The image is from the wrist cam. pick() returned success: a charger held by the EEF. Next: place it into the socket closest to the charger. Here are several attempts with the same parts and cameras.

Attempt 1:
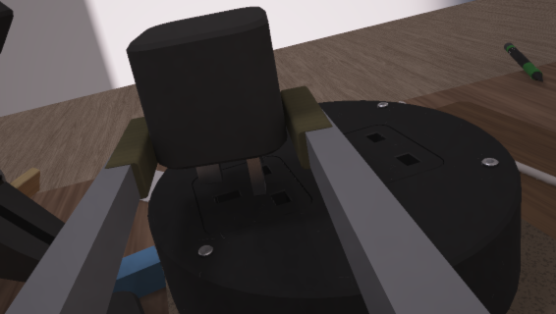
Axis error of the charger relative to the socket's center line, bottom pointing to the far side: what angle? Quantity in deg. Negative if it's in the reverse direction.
0

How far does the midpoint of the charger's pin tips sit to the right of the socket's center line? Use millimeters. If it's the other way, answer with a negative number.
-4.0

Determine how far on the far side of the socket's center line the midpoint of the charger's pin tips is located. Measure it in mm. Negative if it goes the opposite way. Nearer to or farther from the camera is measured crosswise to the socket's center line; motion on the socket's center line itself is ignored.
-3.8

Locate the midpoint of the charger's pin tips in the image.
(232, 178)

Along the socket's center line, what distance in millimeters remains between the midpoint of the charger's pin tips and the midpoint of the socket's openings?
8.1 mm

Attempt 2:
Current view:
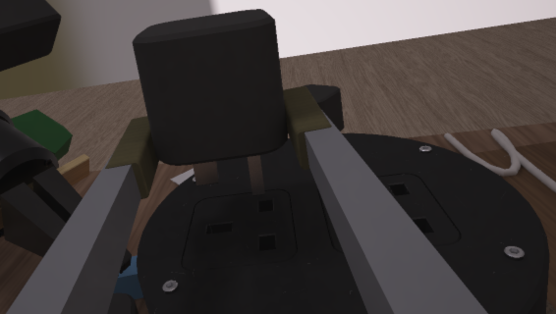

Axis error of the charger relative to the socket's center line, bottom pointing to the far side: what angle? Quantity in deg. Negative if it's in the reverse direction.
-2

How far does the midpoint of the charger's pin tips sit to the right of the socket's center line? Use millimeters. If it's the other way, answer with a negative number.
-0.5

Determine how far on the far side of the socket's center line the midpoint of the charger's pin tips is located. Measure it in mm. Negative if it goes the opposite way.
4.2

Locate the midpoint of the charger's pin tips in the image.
(229, 179)

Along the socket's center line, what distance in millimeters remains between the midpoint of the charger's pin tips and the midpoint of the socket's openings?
16.3 mm
